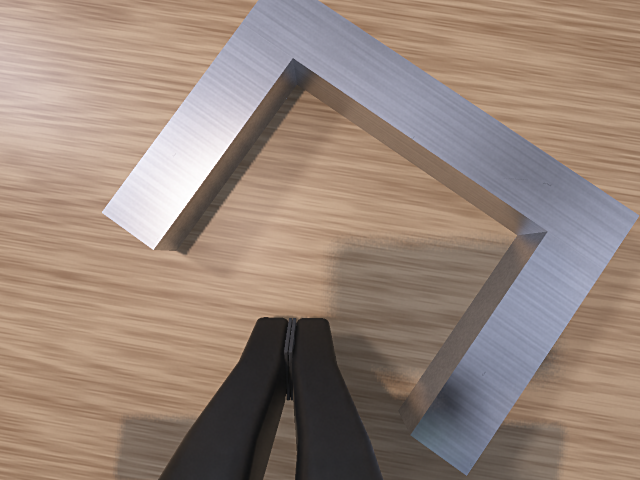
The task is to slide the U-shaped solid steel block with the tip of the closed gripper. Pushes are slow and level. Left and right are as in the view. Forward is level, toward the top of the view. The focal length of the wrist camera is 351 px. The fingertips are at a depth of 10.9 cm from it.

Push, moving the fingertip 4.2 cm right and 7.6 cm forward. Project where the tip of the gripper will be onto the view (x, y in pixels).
(426, 100)

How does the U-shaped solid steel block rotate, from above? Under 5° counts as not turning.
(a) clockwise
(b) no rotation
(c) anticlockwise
b

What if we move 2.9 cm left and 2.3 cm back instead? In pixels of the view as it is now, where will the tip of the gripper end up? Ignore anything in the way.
(197, 417)
